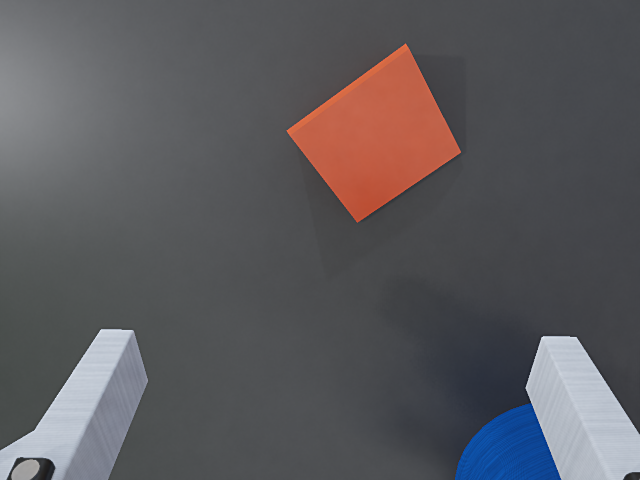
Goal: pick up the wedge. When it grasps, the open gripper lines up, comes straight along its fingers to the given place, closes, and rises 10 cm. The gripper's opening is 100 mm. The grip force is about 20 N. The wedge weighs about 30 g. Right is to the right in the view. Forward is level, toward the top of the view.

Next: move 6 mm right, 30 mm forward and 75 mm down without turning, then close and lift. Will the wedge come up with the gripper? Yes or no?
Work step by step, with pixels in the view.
Open fingertips: (222, 199) and (481, 201)
Their height above the table: 10 mm
Way in: clear.
The fingers overlap it by 2 mm from their tips.
They meet a corner or a slope.
That's too steep for friction to hold.
Answer: No

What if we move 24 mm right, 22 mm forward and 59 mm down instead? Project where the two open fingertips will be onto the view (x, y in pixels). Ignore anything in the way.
(264, 226) and (544, 229)

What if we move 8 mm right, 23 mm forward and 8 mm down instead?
(175, 262) and (562, 267)
